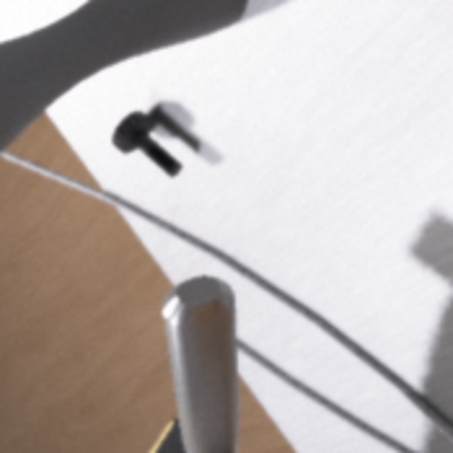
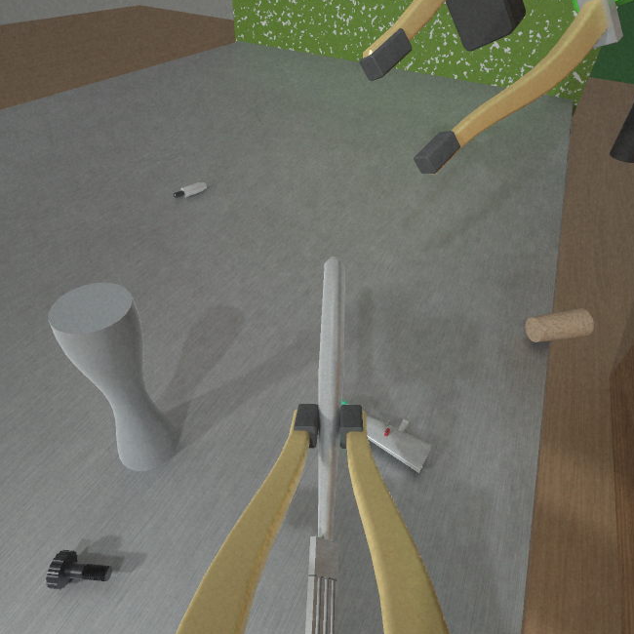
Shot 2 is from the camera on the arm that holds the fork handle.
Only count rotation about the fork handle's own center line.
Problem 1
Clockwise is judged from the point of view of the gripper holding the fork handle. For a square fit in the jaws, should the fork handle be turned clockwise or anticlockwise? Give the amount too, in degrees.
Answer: 22 degrees clockwise
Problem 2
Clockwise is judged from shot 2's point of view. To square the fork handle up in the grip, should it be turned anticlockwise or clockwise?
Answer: Clockwise
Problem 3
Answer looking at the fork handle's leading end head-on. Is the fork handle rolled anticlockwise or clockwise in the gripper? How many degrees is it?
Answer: 22 degrees clockwise
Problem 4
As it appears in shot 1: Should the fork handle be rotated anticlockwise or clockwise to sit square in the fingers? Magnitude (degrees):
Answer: 22 degrees anticlockwise
